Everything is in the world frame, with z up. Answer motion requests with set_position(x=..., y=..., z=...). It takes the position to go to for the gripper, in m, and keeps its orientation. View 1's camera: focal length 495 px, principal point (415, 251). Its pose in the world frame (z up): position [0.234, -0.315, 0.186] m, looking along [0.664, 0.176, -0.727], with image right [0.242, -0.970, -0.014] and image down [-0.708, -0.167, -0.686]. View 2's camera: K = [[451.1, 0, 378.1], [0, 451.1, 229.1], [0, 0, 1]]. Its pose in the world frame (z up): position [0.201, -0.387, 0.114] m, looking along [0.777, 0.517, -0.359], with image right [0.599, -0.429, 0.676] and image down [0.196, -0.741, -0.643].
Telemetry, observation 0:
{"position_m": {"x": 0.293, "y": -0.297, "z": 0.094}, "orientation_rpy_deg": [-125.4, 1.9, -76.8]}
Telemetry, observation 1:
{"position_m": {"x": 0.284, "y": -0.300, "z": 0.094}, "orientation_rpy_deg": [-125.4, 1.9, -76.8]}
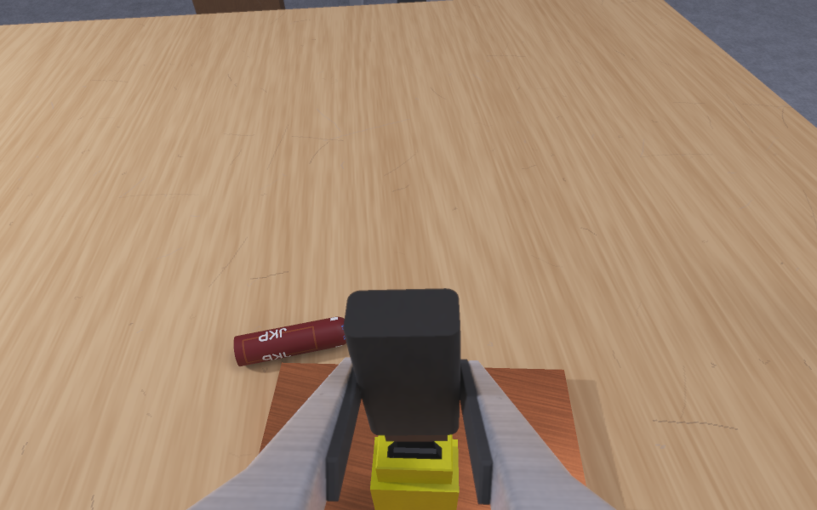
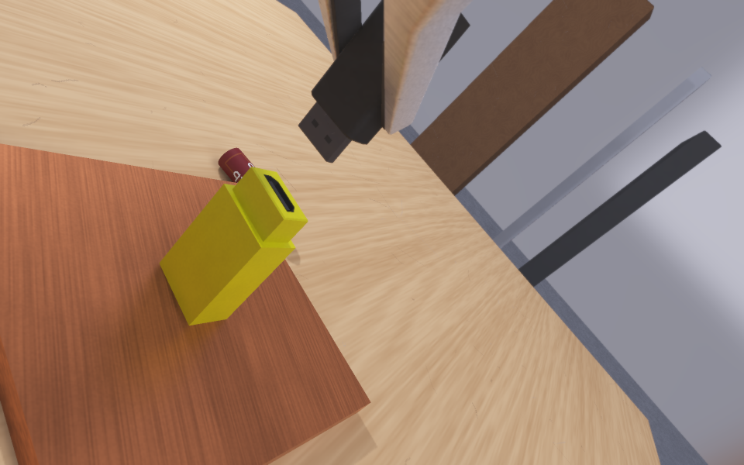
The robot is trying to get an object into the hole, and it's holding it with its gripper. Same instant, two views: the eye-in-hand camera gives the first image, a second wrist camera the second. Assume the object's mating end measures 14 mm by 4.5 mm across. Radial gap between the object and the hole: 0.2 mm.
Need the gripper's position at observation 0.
{"x": 0.293, "y": -0.297, "z": 0.094}
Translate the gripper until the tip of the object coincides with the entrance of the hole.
set_position(x=0.287, y=-0.298, z=0.075)
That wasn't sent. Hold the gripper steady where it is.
set_position(x=0.284, y=-0.300, z=0.094)
